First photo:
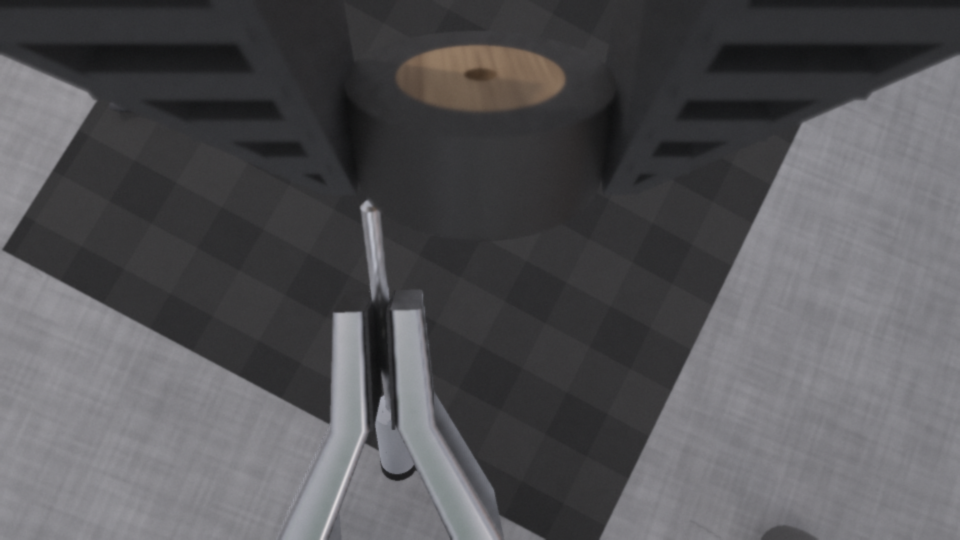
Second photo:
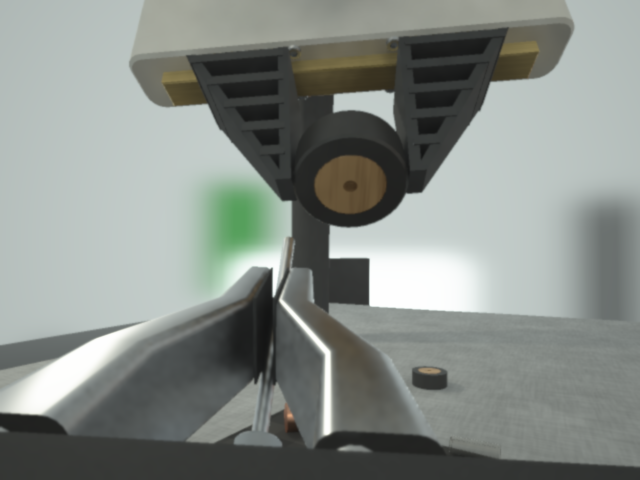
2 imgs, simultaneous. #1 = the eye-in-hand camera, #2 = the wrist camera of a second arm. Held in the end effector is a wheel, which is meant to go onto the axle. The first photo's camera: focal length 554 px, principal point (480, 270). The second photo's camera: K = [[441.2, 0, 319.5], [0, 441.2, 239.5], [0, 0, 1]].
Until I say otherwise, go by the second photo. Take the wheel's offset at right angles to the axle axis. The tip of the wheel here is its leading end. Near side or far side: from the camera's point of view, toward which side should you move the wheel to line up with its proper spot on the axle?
Far side
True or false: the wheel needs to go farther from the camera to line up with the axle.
True
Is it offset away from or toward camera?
Toward
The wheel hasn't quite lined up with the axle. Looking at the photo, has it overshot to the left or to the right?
It has overshot to the right.
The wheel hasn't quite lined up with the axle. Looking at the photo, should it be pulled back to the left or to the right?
It should be pulled back to the left.
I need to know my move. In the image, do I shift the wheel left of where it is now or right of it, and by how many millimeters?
Left of it, 17.3 mm
